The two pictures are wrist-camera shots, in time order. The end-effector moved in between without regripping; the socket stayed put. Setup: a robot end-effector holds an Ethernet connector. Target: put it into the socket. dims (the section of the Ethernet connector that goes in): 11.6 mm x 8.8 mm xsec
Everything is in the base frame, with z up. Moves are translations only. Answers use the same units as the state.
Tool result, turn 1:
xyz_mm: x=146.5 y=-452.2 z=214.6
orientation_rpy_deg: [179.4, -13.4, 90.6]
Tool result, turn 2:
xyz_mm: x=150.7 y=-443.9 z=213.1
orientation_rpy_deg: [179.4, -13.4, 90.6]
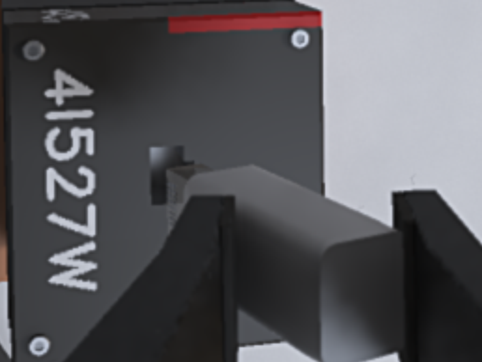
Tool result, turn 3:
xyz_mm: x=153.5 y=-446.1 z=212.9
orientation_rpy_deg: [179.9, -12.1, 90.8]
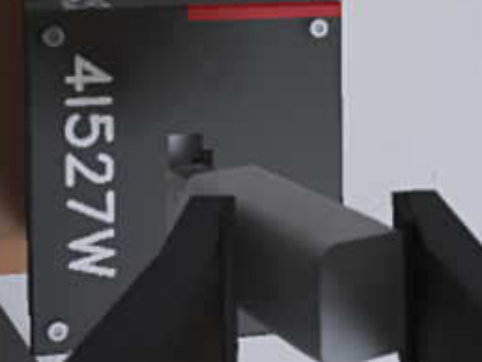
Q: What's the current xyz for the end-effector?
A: x=153.5 y=-446.1 z=212.9

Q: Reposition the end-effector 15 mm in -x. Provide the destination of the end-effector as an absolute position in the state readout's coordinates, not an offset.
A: x=138.5 y=-446.1 z=212.9
